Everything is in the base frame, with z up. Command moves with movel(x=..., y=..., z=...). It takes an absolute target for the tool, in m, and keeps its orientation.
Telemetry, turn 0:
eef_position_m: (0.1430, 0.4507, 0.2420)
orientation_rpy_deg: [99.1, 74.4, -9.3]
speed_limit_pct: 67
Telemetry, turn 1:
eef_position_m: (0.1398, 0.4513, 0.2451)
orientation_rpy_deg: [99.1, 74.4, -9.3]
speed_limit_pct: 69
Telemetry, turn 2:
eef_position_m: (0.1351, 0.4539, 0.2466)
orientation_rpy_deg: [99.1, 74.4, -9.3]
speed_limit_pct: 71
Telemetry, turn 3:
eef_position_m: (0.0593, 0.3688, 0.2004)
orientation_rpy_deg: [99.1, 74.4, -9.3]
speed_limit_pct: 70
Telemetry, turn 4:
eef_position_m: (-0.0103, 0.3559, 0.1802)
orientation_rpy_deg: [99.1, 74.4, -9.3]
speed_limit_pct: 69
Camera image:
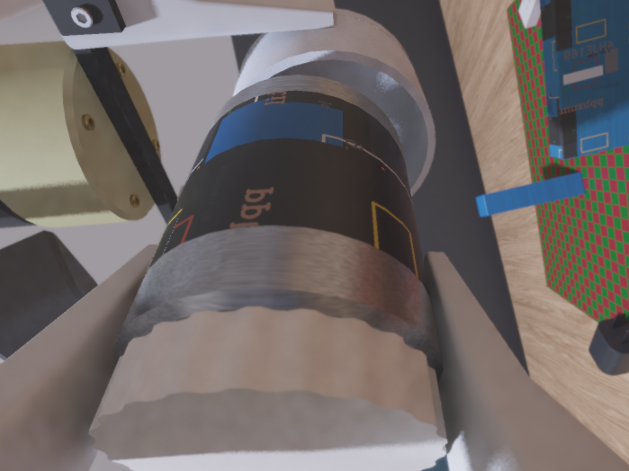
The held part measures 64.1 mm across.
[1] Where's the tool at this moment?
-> (-0.0103, 0.3559, 0.1802)
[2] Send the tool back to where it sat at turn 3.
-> movel(x=0.0593, y=0.3688, z=0.2004)
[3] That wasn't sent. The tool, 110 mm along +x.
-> movel(x=0.0997, y=0.3559, z=0.1802)
